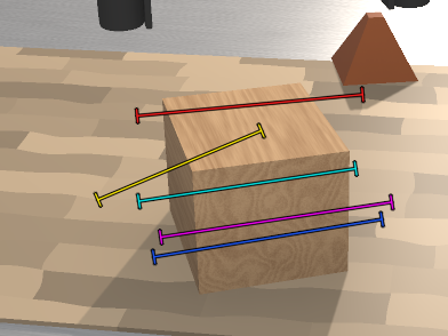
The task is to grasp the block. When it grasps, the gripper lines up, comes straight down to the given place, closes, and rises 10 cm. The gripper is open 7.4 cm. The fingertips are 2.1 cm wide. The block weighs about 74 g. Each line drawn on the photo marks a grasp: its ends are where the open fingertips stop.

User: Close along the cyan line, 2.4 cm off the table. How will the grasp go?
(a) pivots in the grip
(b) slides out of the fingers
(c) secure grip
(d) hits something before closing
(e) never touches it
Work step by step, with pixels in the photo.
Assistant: Open fingertips: (138, 201) and (355, 168)
Way in: clear.
The fingers overlap it by 2.0 cm from their tips.
Width at the pads: 4.9 cm
Once gripped, the pads press on it head-on.
Weight: about 74 g
Center of mass: (252, 182), 0.5 cm horizontally from the middle of where it's gripped
The pads can hold that.
Answer: c
